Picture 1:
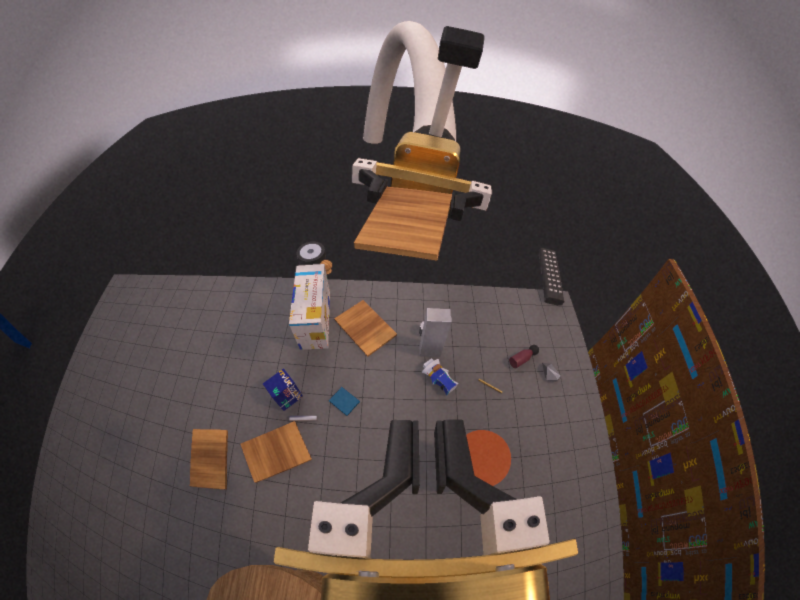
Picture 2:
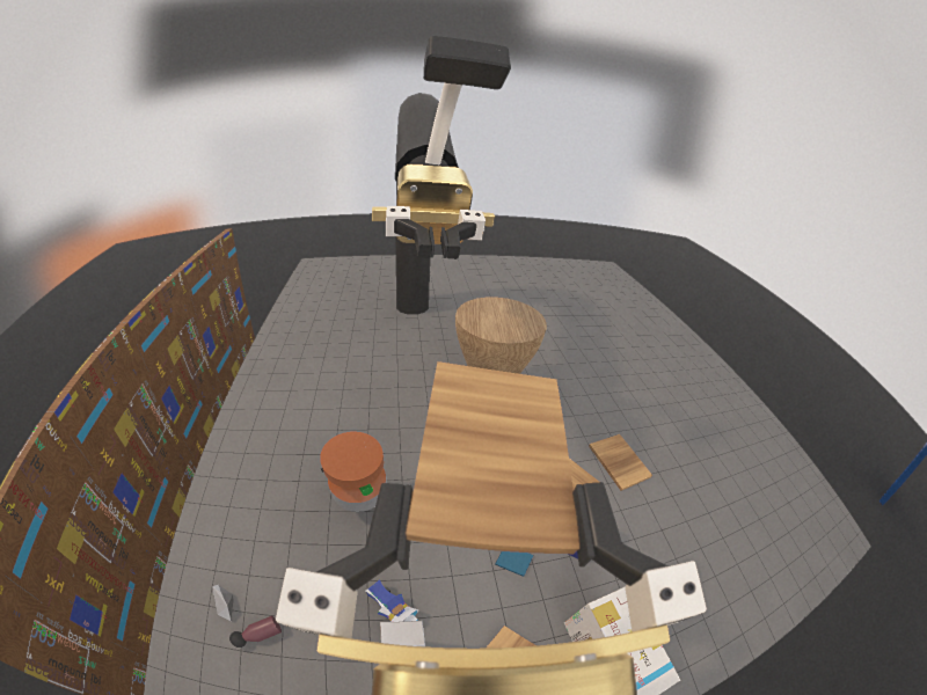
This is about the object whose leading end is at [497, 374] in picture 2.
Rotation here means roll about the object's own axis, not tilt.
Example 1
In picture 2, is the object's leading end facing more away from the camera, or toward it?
away
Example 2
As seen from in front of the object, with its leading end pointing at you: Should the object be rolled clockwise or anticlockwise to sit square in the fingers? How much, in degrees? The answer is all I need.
clockwise, 8°
